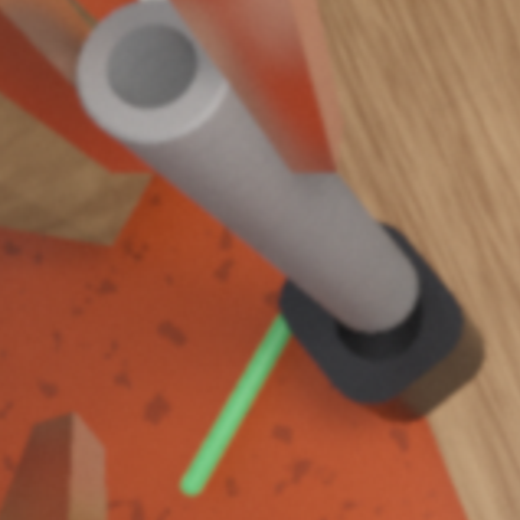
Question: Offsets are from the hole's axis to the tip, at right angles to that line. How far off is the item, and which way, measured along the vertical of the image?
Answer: 5.4 mm toward the top

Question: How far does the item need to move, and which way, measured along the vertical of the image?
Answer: 5.4 mm toward the bottom
